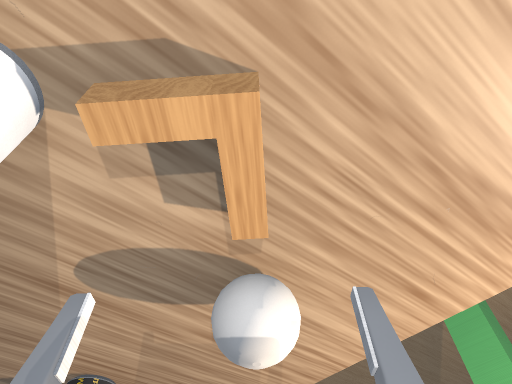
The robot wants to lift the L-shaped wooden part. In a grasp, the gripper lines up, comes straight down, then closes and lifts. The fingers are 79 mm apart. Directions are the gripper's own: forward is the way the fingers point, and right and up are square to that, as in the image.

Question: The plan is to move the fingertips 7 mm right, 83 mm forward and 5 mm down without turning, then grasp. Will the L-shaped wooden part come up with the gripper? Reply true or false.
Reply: true

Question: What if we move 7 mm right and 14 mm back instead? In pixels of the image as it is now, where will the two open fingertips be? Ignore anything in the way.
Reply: (102, 339) and (388, 332)

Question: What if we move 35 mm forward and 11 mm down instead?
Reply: (131, 238) and (327, 233)
